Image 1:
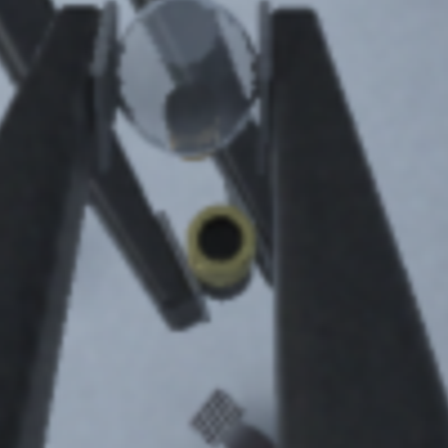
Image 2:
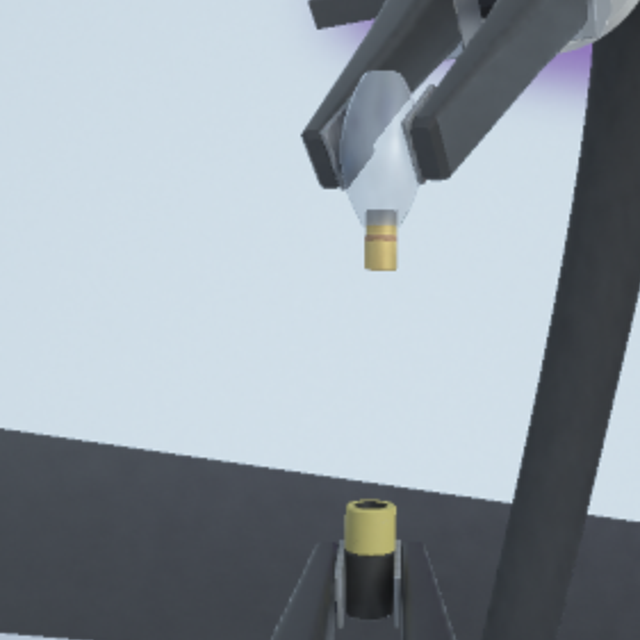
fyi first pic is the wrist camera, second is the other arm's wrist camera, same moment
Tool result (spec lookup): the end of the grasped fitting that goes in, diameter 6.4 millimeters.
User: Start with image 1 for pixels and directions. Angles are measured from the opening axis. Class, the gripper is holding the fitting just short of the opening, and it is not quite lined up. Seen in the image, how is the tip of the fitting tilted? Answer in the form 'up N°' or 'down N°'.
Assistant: down 2°
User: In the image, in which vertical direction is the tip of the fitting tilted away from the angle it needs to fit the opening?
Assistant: Down
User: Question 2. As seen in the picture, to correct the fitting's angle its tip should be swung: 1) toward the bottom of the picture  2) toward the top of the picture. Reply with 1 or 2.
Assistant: 2
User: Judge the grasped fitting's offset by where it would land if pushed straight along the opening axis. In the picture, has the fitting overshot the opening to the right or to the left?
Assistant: It has overshot to the left.
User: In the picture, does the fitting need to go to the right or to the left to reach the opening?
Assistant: It needs to go to the right.
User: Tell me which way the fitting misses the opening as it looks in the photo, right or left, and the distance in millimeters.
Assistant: Left, 2.6 millimeters
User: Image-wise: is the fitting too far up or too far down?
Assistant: Too far up
